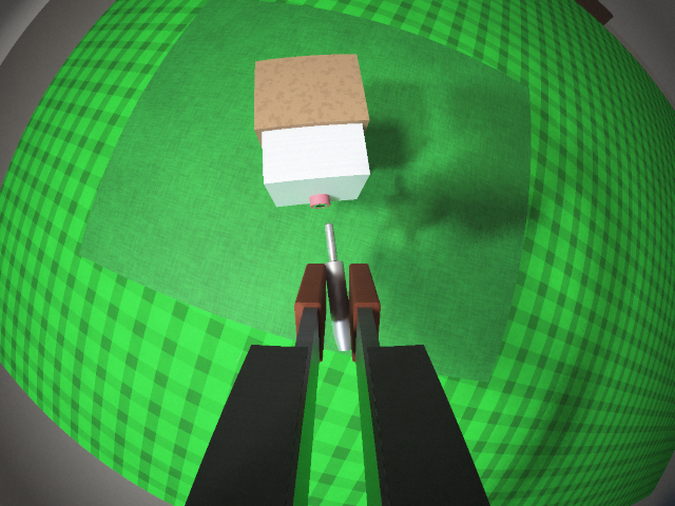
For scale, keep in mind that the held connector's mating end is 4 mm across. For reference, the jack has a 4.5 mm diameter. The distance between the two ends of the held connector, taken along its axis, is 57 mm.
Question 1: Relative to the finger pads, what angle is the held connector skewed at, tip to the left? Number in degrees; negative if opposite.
7
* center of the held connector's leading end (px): [328, 223]
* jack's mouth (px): [320, 205]
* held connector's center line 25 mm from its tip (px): [335, 278]
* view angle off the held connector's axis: 75 degrees
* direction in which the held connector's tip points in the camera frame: [-0.13, -0.98, 0.15]
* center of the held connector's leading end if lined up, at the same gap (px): [322, 225]
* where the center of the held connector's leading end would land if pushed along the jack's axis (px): [326, 204]
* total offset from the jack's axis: 3.4 mm
